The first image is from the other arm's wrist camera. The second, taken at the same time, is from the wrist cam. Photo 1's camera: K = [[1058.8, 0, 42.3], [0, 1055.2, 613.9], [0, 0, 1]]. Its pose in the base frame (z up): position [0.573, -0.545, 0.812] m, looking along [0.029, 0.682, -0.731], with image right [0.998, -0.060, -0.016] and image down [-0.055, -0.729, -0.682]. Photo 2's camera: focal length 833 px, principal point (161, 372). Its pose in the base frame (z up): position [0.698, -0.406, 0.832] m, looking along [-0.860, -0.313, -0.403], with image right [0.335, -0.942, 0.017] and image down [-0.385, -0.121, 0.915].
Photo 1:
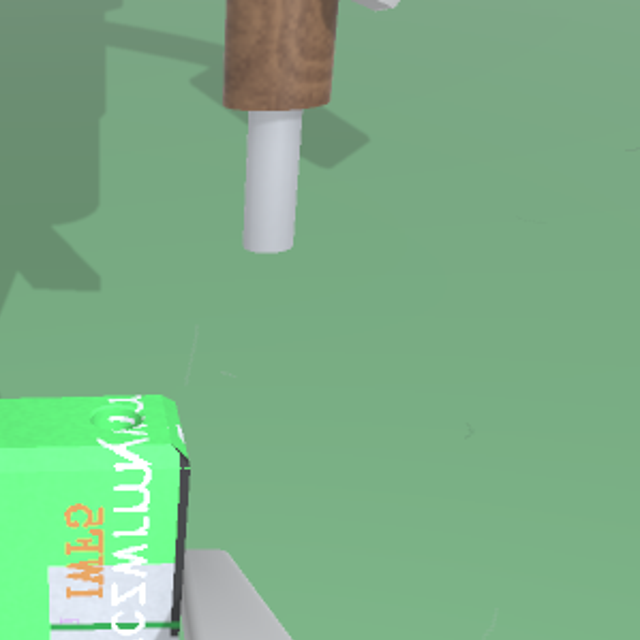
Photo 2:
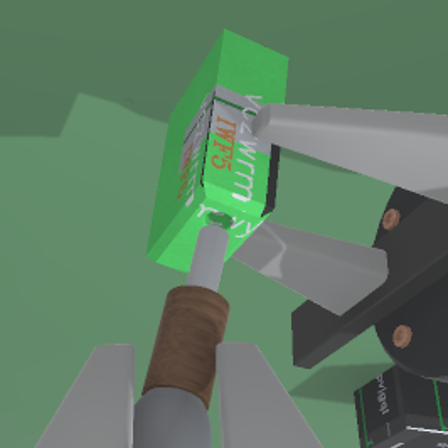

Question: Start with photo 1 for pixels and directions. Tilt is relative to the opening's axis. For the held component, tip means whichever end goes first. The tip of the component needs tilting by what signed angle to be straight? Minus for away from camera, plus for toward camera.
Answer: -4.0°

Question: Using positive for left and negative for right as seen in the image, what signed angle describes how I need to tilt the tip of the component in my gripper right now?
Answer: 2.5°

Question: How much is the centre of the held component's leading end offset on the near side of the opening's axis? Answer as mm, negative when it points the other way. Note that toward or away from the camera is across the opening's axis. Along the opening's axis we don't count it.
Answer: -8.3

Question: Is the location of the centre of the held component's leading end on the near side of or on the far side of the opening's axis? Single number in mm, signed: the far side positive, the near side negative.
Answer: 8.3

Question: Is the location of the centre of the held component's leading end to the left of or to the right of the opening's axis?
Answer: right
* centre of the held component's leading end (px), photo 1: (267, 246)
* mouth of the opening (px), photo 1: (116, 417)
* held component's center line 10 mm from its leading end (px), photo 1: (274, 134)
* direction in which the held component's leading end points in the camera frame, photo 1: [0.06, 0.83, 0.55]
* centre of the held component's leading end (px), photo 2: (214, 234)
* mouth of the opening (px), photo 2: (218, 221)
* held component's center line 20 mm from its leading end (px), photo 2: (187, 346)
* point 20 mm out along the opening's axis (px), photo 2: (206, 318)
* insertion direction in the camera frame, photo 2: [0.13, -0.88, 0.45]
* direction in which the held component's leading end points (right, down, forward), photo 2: [0.21, -0.87, 0.44]
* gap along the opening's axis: 14.6 mm
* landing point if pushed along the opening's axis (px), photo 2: (223, 160)
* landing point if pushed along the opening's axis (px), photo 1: (253, 385)
